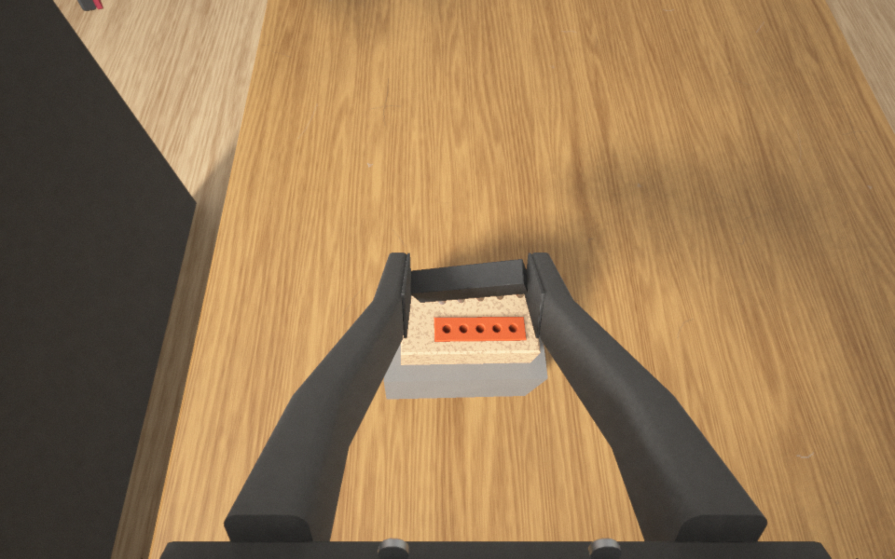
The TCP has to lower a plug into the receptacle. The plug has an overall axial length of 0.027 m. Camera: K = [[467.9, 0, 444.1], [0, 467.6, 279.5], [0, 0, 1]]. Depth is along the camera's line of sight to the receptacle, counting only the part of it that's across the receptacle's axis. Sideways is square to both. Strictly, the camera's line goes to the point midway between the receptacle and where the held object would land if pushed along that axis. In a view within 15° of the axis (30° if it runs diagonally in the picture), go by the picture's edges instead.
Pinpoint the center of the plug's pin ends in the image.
[480, 297]
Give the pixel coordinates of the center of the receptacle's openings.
[480, 328]
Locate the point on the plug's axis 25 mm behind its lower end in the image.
[465, 278]
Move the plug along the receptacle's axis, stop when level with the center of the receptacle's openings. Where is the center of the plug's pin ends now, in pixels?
[468, 326]
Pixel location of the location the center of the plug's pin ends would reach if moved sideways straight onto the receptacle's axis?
[494, 299]
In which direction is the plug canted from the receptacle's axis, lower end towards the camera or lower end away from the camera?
Away
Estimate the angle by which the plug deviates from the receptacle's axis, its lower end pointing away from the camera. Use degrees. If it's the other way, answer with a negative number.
14
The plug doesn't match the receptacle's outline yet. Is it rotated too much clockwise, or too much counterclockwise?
It's rotated too much clockwise.
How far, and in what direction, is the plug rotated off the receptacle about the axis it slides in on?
3 degrees clockwise
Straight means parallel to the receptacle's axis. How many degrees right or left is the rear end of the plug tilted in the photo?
17° left.
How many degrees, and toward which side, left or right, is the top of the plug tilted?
17 degrees, left
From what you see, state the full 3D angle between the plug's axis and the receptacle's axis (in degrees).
22 degrees
